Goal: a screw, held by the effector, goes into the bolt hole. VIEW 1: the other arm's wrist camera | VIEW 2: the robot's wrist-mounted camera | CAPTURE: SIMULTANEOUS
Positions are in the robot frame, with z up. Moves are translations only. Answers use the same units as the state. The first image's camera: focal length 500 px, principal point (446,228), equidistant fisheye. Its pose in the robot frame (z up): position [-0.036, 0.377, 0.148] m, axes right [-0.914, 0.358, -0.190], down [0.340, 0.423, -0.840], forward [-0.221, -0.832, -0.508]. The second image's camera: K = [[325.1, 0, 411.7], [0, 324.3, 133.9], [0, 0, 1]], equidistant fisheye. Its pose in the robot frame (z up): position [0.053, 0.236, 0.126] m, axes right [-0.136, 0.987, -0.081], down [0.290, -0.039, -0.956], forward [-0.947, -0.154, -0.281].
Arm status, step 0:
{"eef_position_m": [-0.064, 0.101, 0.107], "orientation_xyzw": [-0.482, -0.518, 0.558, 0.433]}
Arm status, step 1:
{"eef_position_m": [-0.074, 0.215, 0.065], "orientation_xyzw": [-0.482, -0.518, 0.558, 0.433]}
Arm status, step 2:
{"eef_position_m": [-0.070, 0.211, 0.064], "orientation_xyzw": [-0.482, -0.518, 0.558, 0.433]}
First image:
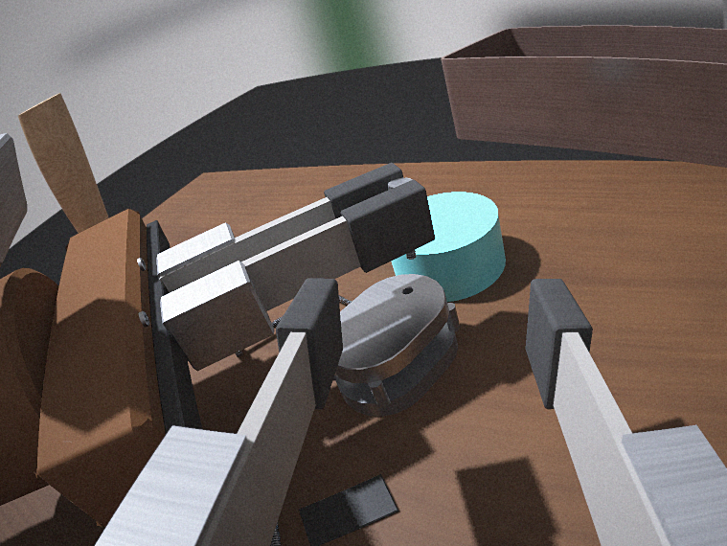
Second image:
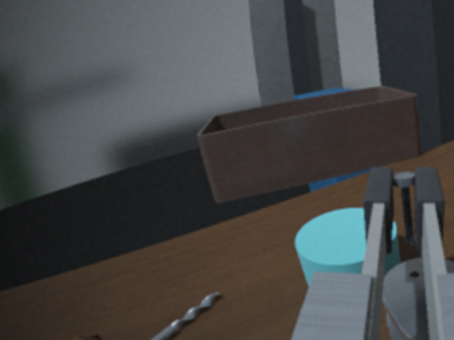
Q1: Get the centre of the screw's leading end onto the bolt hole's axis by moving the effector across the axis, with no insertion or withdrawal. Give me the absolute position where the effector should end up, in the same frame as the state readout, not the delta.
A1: [-0.065, 0.212, 0.064]

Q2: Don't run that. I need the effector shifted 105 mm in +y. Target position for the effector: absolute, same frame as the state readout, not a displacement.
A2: [-0.070, 0.316, 0.064]
